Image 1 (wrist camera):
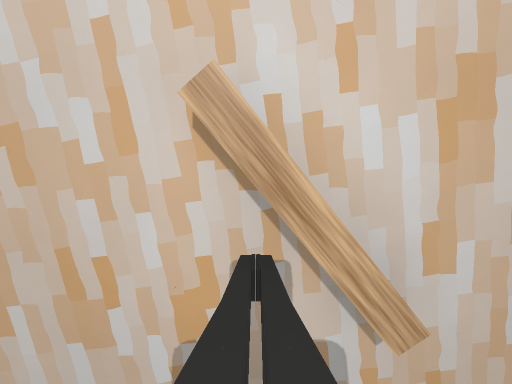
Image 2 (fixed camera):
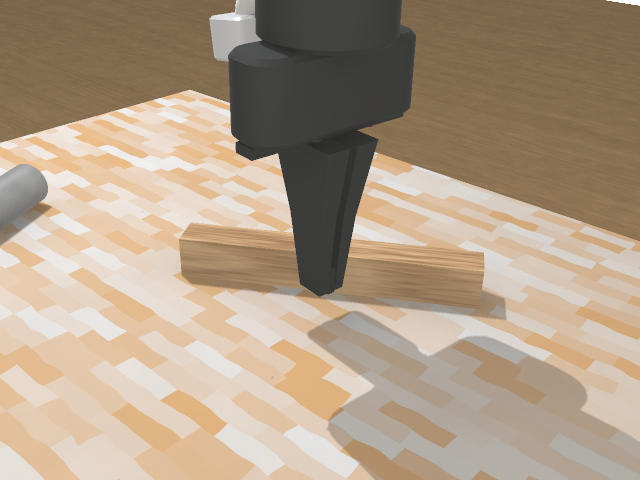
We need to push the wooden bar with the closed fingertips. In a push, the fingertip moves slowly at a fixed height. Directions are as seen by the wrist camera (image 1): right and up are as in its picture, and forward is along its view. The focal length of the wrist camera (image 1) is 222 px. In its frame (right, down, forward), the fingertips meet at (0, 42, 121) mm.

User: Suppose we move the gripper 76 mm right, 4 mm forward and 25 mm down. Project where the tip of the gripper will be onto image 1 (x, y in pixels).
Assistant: (391, 310)

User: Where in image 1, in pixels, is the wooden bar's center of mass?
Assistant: (309, 217)

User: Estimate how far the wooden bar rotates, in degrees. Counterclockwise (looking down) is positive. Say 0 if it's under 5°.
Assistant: 13
